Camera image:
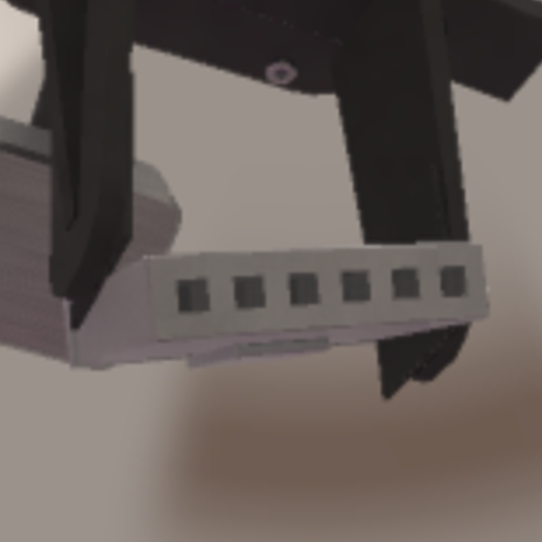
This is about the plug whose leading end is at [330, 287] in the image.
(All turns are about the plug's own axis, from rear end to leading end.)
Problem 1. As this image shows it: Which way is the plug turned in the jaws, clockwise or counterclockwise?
Counterclockwise
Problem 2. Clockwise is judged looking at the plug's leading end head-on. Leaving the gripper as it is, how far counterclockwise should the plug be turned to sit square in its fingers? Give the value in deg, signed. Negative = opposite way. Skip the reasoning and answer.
-16
